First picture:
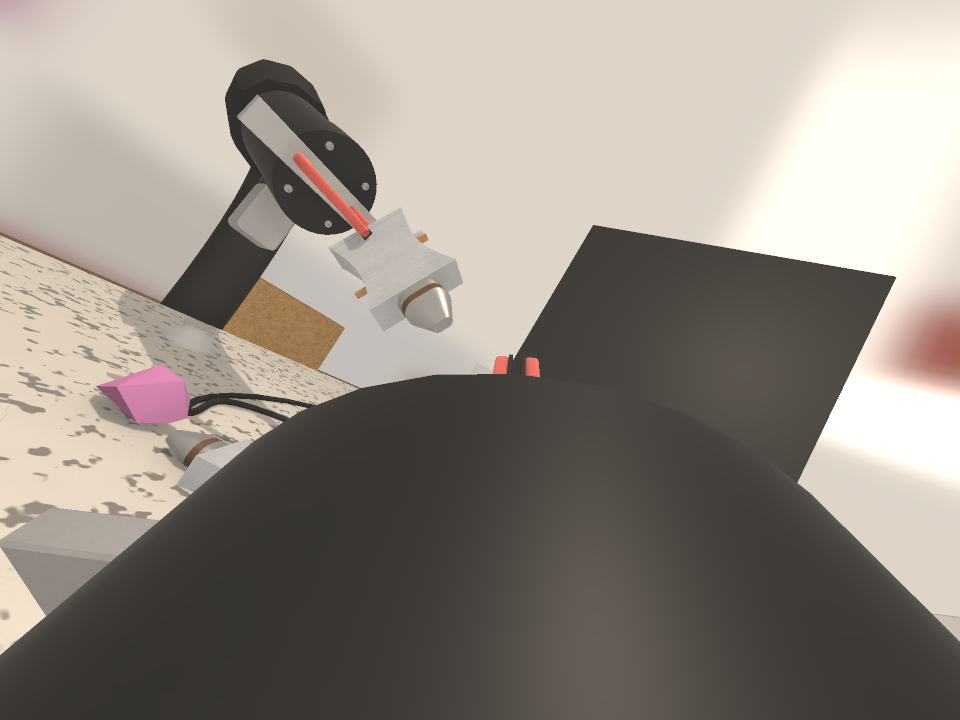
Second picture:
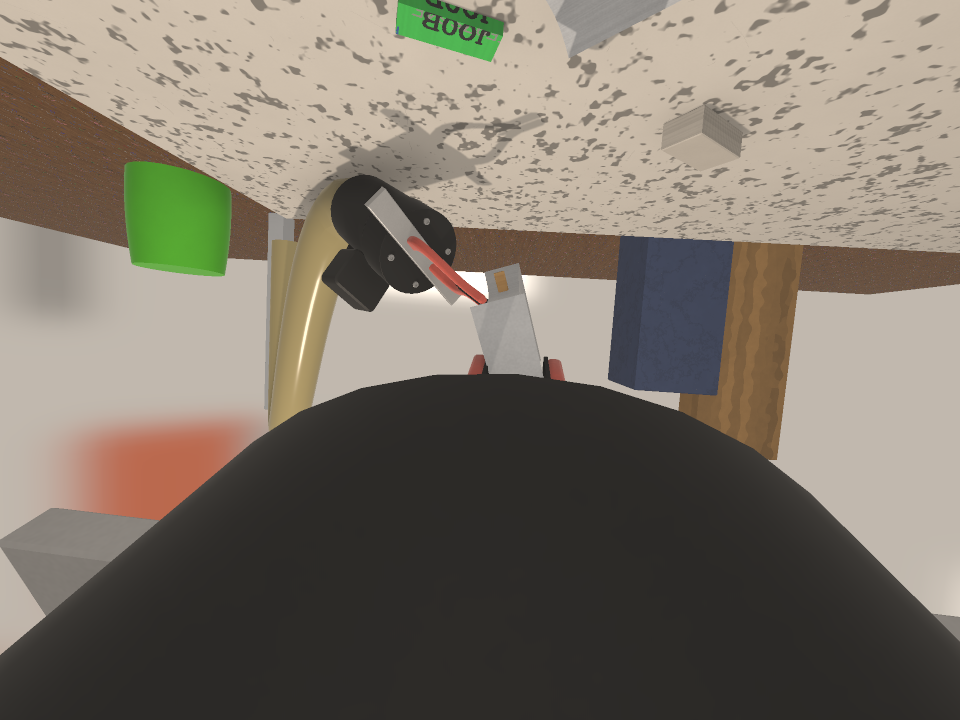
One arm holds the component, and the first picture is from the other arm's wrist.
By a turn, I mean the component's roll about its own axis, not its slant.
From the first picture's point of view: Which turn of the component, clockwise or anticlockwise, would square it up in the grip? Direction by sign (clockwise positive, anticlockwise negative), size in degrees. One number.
-17

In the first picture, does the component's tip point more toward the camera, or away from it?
Toward

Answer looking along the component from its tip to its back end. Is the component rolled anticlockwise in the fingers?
No

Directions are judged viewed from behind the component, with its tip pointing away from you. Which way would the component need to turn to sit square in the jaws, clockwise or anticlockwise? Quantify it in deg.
17 degrees clockwise
